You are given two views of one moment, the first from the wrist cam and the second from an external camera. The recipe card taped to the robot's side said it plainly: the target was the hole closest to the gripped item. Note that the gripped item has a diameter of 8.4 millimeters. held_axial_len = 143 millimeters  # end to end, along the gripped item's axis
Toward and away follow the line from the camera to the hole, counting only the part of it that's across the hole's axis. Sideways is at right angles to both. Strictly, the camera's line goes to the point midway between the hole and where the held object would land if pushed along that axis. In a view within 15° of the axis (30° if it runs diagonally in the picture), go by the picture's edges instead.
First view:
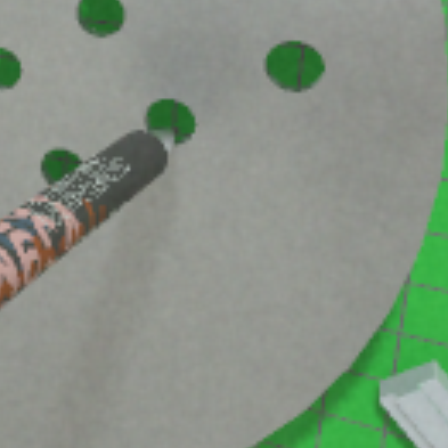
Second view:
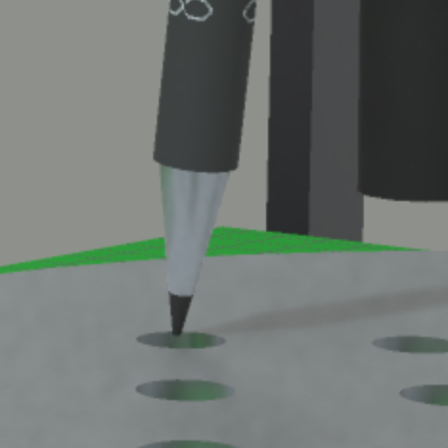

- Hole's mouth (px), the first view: (169, 122)
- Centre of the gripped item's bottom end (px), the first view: (176, 129)
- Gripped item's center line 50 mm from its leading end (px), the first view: (62, 215)
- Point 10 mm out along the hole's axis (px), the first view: (159, 140)
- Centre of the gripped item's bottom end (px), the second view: (176, 334)
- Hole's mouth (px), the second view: (181, 339)
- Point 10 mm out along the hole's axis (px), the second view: (183, 239)
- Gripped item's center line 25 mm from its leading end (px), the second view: (203, 89)
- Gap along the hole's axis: 0.2 mm
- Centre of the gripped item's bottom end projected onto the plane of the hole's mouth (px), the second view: (176, 336)
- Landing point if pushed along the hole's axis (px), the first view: (176, 128)
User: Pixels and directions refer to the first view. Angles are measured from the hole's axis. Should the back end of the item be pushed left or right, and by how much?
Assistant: Right, 9°
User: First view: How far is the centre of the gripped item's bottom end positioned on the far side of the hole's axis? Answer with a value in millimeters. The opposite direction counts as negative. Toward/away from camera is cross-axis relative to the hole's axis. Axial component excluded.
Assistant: +0.5
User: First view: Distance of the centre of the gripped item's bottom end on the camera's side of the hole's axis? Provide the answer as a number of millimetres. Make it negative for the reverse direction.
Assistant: -0.5
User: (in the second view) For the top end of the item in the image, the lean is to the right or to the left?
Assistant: right
